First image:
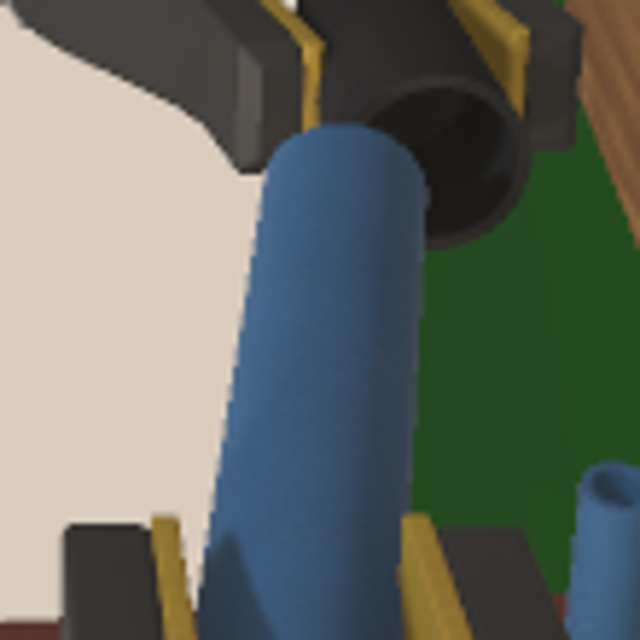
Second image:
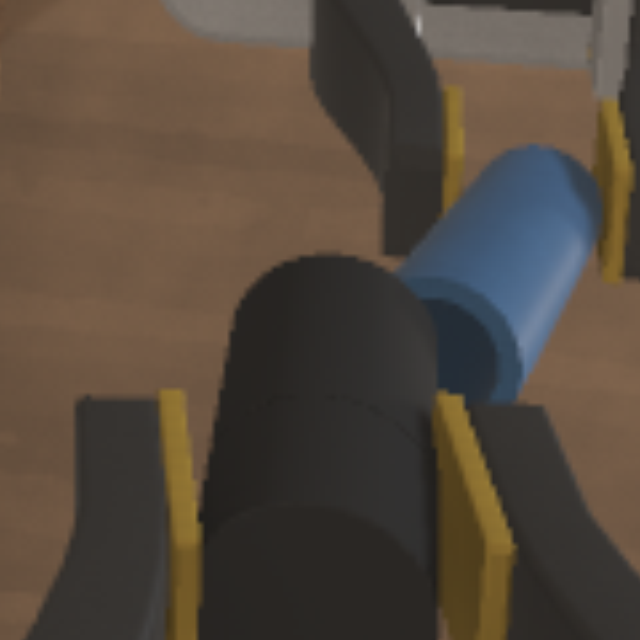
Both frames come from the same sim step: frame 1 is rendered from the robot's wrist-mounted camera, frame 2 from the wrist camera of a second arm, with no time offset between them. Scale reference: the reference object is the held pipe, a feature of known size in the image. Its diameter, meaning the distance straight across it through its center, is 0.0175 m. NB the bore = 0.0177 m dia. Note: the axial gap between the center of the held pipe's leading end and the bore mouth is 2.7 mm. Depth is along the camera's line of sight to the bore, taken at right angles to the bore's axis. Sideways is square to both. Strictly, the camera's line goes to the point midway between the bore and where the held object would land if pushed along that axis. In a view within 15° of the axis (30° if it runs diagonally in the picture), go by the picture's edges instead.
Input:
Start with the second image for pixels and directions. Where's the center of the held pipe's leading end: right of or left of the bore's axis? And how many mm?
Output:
right, 10.2 mm

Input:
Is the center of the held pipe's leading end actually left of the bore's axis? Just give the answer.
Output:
no

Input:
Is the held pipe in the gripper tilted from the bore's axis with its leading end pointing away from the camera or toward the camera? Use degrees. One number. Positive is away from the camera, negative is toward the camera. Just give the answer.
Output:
-13.1

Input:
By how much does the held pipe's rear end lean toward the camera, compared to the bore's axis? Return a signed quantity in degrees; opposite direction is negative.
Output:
-13.1

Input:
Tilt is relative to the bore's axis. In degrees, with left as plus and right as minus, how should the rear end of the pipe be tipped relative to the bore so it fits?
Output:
+11.2°

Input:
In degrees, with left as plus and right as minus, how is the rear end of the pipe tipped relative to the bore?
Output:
-11.2°
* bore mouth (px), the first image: [435, 163]
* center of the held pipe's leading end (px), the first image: [344, 190]
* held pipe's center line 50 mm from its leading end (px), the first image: [310, 513]
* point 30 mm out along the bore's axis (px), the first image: [495, 282]
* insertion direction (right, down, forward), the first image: [0.04, -0.31, 0.95]
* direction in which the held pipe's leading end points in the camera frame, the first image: [0.24, -0.50, 0.83]
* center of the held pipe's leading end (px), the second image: [434, 360]
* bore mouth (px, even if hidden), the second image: [333, 345]
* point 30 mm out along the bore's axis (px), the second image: [344, 214]
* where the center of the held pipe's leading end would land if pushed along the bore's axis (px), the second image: [434, 374]
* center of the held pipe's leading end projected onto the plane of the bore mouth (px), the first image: [340, 180]

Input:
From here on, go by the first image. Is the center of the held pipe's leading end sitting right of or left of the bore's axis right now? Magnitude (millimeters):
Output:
left, 10.2 mm

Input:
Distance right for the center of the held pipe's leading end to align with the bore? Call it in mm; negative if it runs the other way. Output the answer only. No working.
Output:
10.2
